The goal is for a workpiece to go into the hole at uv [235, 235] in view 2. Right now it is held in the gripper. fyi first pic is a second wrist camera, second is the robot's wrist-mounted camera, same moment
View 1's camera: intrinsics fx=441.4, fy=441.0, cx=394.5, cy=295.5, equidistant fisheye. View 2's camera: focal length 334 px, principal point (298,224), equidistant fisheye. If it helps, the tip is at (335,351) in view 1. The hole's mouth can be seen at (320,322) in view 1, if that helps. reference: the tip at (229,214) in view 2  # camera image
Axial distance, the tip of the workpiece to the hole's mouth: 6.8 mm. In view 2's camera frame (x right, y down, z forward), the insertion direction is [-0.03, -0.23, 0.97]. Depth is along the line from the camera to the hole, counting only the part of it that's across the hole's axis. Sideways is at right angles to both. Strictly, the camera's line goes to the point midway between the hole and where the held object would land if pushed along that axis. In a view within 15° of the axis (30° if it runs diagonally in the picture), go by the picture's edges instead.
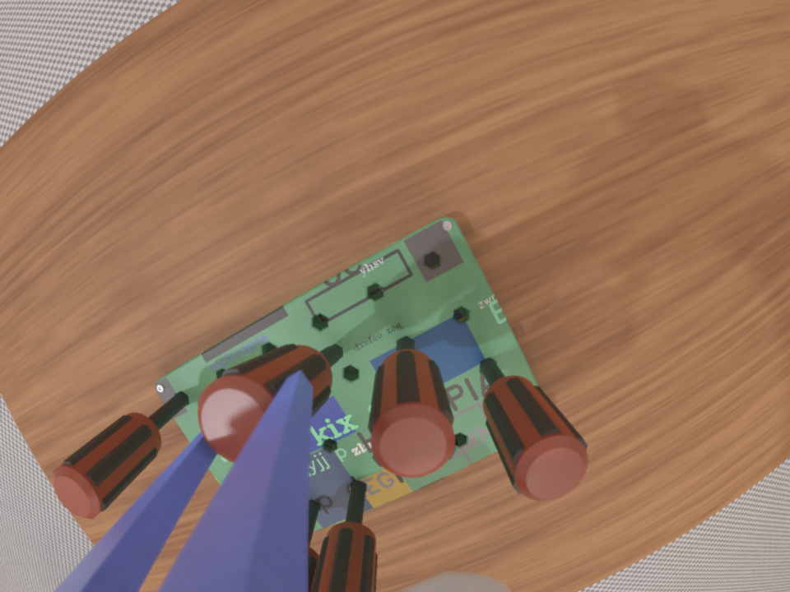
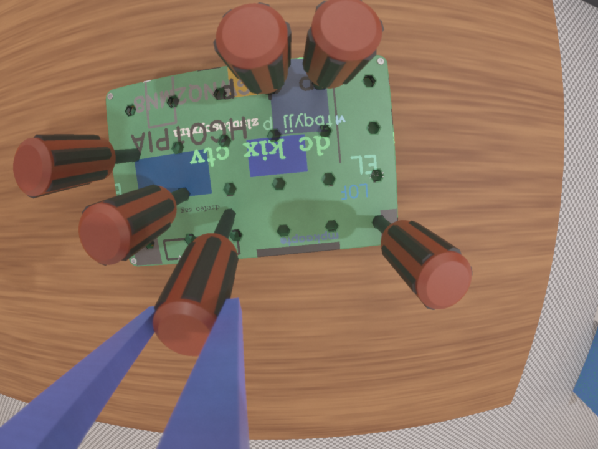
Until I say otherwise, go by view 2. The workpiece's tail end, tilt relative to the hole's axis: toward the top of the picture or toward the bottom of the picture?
down

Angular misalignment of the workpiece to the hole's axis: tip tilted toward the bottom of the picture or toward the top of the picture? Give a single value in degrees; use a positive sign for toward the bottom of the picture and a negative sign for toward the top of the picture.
-9

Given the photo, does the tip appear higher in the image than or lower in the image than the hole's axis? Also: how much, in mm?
17.3 mm higher

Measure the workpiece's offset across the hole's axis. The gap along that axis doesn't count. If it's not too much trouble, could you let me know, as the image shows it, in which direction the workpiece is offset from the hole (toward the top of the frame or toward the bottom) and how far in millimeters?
Toward the top of the frame, 17.3 mm

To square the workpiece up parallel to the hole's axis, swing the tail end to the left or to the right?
left

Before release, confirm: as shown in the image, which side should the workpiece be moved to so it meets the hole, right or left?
Right

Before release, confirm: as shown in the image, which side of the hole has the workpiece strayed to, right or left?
Left
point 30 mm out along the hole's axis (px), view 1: (309,335)
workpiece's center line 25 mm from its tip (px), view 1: (324,359)
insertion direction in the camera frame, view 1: [0.00, -0.16, 0.99]
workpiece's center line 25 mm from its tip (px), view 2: (224,227)
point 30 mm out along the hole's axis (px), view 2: (228,247)
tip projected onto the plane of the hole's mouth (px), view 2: (231,212)
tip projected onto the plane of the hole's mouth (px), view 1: (337,348)
